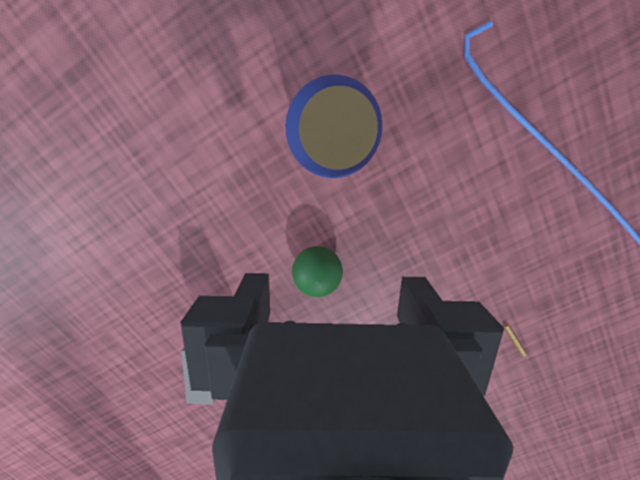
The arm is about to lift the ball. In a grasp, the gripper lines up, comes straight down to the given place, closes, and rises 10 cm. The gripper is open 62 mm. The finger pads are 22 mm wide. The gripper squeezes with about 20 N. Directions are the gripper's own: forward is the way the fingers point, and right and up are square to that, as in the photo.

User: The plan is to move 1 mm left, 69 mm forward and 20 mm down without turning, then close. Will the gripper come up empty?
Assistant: No.

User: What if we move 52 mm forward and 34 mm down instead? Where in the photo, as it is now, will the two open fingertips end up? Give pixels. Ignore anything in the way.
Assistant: (282, 298) and (373, 300)

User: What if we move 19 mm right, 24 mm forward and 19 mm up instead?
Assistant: (311, 239) and (426, 242)

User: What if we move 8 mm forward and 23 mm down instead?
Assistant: (273, 322) and (389, 325)

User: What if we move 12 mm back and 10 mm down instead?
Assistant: (266, 326) and (402, 328)

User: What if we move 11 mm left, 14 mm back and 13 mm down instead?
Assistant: (240, 333) and (377, 336)

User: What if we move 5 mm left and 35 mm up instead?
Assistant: (256, 223) and (397, 227)

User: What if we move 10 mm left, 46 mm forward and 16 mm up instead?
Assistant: (264, 231) and (366, 233)

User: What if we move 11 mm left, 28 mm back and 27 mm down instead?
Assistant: (236, 382) and (382, 384)
